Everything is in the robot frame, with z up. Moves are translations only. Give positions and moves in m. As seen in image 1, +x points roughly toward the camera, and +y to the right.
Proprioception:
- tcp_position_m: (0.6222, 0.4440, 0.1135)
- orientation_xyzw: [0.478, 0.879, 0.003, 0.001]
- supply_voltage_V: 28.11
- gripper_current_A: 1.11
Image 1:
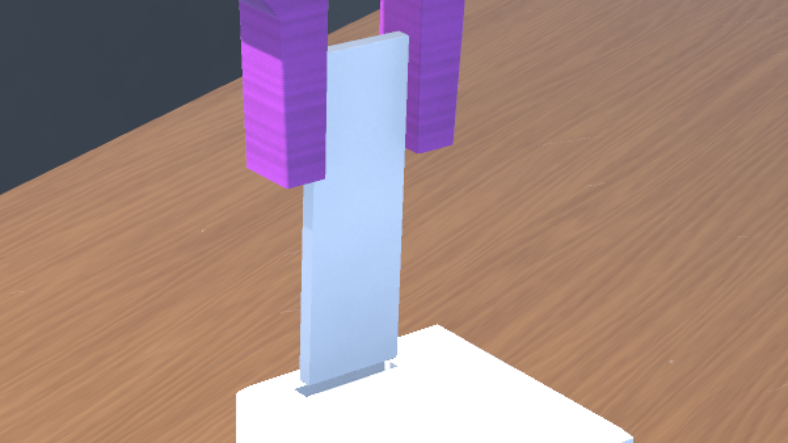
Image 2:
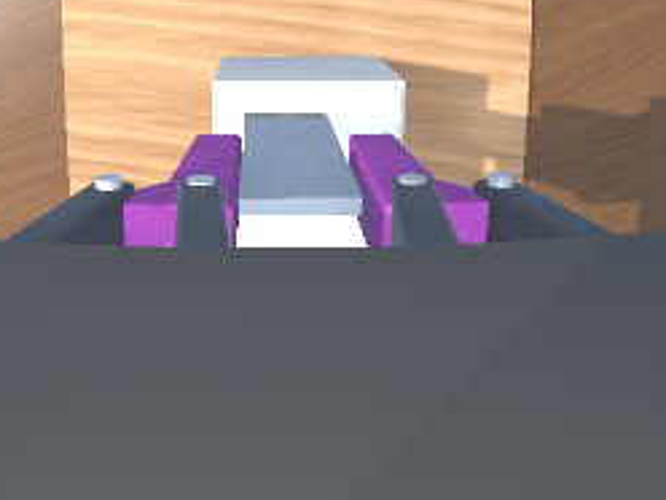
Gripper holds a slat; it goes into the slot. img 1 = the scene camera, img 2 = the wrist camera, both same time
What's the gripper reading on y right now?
0.4440 m
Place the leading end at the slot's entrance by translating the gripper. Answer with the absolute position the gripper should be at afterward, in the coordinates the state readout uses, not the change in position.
(0.6218, 0.4436, 0.1113)
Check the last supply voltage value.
28.11 V
